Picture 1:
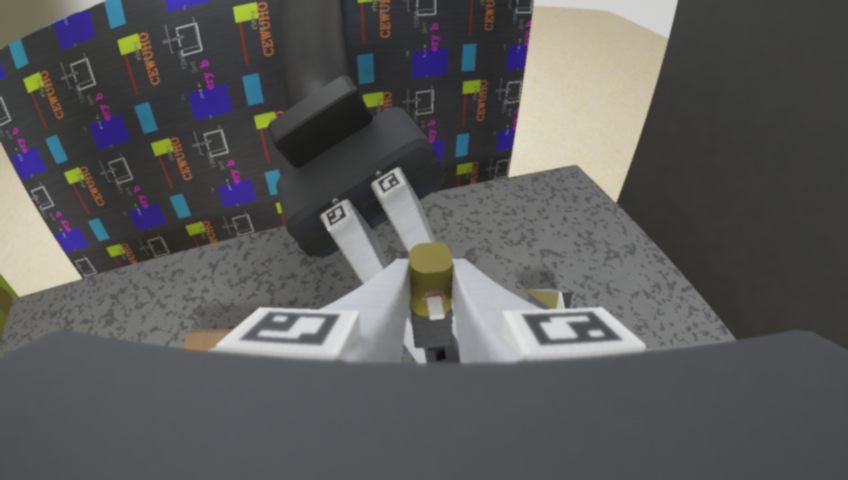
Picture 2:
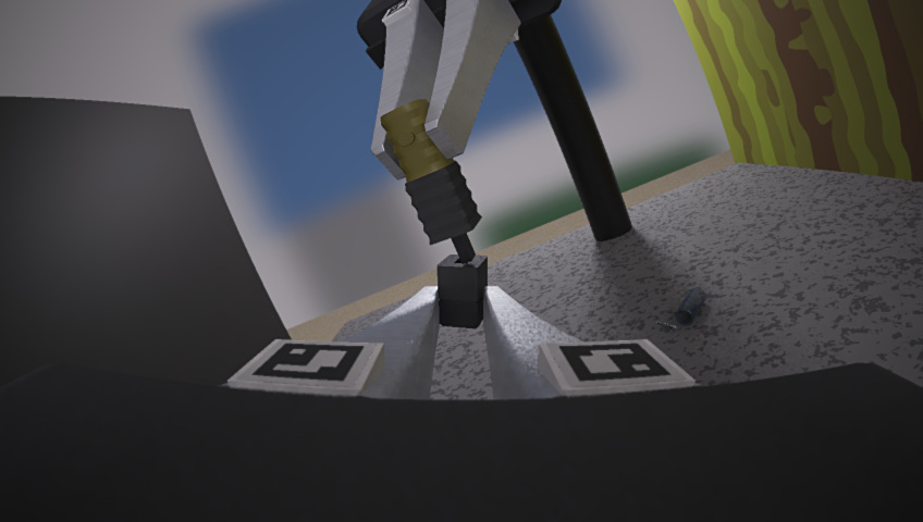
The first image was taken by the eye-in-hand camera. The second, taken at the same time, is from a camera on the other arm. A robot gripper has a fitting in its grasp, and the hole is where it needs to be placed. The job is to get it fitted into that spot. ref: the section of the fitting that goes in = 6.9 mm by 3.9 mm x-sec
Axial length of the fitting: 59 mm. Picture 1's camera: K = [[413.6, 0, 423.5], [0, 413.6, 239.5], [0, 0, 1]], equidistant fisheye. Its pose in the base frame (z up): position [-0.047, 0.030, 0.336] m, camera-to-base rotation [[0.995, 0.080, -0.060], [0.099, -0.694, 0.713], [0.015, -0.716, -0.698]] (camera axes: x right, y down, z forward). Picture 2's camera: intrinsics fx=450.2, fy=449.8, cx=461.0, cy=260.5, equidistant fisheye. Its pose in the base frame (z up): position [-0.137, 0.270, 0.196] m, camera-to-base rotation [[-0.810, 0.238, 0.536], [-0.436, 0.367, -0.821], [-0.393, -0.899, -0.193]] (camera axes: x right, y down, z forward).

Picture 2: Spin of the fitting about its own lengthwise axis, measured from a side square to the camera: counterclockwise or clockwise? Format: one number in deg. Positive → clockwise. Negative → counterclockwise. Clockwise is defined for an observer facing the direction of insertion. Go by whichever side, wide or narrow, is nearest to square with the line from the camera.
+20
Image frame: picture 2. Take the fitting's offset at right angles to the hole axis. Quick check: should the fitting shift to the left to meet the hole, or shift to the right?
It should shift to the left.
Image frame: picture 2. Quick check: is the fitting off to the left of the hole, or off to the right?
It's off to the right.
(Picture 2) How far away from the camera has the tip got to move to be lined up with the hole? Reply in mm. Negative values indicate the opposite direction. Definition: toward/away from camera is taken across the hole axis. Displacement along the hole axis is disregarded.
+5
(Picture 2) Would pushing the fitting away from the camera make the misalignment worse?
No
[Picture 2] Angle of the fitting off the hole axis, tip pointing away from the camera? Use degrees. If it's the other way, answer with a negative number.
+2
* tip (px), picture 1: (430, 345)
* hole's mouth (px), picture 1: (440, 352)
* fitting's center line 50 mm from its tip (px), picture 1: (430, 273)
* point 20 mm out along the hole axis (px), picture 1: (426, 335)
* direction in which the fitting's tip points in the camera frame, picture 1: [0.01, 0.75, 0.66]
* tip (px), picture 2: (469, 259)
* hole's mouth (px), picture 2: (463, 260)
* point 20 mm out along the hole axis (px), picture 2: (461, 207)
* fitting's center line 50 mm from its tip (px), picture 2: (413, 131)
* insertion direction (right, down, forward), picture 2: [0.03, 0.97, 0.25]
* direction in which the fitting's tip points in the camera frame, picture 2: [0.39, 0.89, 0.25]
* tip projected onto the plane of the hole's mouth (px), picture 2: (469, 263)
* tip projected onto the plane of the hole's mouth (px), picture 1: (432, 346)
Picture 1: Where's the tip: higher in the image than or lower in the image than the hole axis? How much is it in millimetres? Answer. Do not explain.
higher, 4 mm
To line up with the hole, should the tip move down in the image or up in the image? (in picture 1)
down
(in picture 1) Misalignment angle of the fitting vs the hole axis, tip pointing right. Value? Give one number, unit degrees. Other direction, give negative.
-19
